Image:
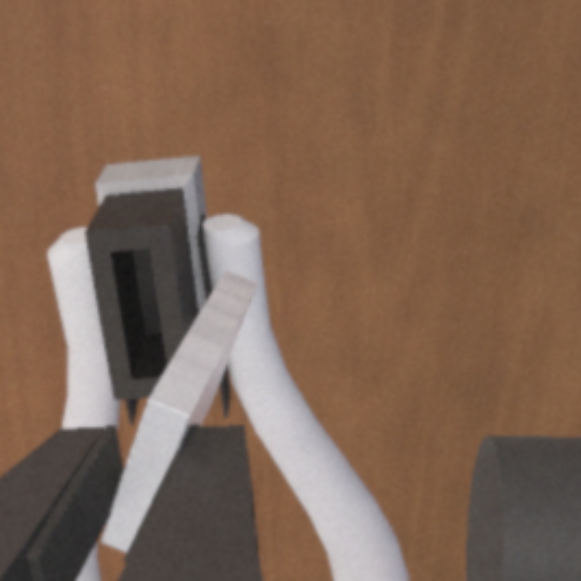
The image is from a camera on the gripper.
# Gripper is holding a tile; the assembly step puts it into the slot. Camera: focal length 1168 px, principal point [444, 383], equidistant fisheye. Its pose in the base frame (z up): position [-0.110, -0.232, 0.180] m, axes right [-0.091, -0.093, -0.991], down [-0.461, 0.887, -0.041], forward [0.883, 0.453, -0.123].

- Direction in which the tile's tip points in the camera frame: [0.03, -0.42, 0.91]
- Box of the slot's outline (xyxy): [110, 248, 169, 379]
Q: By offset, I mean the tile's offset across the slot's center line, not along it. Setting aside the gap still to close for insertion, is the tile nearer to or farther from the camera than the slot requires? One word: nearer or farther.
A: nearer
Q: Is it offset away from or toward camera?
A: Toward
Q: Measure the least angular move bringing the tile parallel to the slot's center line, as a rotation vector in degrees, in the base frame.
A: [0, -7, -2]
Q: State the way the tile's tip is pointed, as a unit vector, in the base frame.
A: [0.99, 0.03, -0.13]
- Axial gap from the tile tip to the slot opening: 10.4 mm
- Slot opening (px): [139, 315]
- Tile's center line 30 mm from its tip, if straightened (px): [195, 460]
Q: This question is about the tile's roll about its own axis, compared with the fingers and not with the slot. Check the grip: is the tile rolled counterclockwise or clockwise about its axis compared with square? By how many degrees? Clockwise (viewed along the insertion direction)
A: Clockwise, 26°
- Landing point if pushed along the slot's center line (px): [225, 304]
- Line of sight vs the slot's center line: 26°
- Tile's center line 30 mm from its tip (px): [160, 449]
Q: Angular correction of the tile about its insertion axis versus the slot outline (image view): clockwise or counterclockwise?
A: counterclockwise
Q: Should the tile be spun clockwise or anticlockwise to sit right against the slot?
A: anticlockwise
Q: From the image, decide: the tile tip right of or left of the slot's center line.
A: Right
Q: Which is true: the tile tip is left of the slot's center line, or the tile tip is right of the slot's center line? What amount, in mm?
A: Right, 10.8 mm
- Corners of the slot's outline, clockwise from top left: [110, 251], [149, 248], [169, 376], [131, 379]
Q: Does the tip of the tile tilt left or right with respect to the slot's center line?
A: Right
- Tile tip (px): [218, 337]
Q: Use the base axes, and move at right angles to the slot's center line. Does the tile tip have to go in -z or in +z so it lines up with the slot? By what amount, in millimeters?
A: +z, 11.7 mm
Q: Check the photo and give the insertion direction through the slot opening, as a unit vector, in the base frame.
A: [1.00, 0.00, 0.00]
